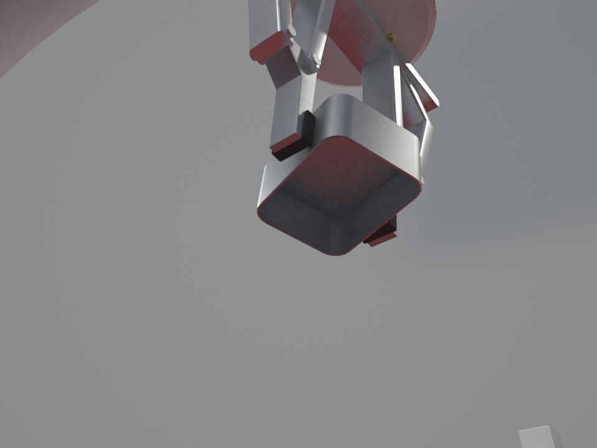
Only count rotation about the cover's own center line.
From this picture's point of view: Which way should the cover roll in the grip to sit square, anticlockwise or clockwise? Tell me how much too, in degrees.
17 degrees clockwise

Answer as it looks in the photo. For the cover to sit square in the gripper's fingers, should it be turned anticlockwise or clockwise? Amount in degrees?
17 degrees clockwise

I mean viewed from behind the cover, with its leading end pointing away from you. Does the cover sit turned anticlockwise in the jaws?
No
